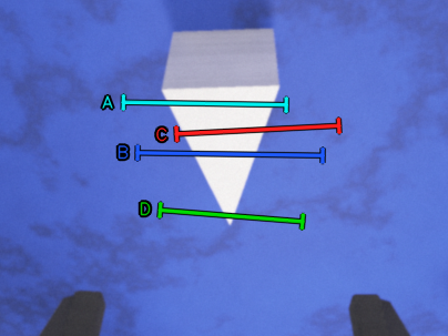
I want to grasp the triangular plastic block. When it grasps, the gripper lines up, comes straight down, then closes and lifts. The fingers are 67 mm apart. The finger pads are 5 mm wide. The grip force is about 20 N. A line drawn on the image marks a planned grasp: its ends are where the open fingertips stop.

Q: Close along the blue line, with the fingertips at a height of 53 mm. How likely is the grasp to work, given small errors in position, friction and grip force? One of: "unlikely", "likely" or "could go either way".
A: unlikely
